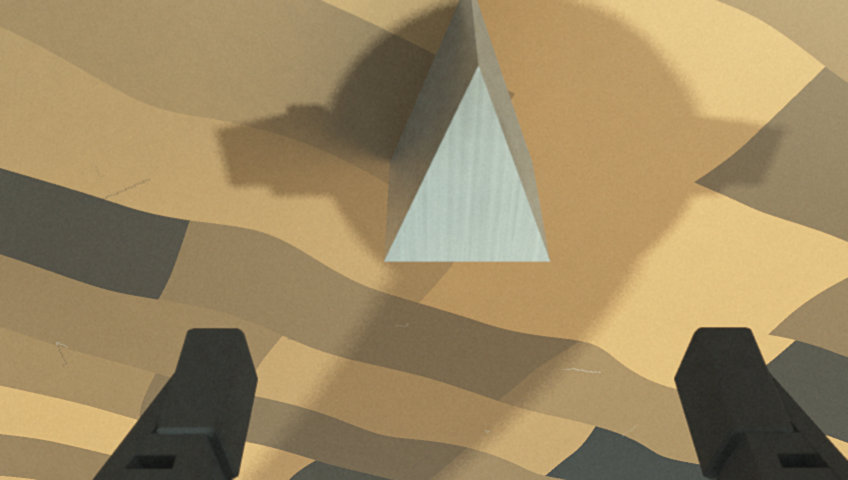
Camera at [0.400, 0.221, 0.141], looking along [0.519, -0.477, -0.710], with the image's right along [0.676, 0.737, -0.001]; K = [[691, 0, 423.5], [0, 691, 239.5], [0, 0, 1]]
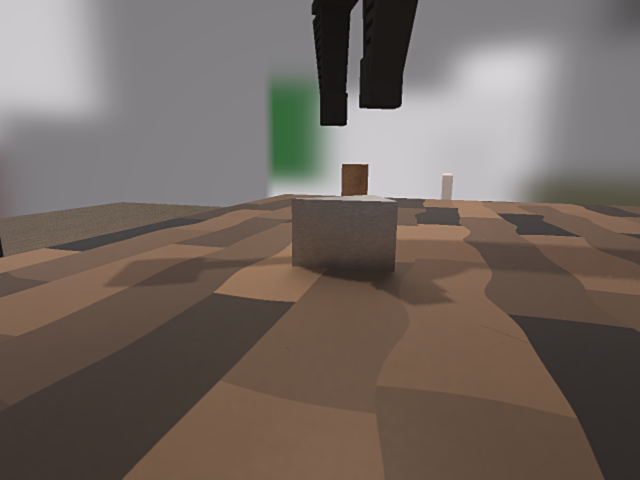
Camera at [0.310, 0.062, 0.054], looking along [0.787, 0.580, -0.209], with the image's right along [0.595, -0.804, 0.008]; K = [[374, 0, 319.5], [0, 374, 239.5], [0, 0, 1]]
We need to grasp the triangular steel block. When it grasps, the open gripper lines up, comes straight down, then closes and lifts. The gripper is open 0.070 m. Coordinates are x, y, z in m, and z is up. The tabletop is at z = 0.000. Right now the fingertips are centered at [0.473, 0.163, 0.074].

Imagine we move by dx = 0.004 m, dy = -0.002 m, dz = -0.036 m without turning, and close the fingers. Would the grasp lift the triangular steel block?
No.

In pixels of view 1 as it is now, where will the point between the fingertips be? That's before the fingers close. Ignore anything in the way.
[466, 220]

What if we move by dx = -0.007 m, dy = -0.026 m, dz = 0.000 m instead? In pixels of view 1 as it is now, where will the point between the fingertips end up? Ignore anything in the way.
[329, 396]

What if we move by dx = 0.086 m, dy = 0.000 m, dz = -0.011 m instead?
[697, 474]

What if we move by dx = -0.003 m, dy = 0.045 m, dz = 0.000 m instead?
[717, 203]

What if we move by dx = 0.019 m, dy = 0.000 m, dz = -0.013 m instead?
[529, 341]

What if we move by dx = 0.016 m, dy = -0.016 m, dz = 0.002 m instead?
[455, 435]

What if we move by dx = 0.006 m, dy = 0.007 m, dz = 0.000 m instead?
[525, 354]

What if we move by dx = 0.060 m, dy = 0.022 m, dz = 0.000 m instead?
[757, 444]
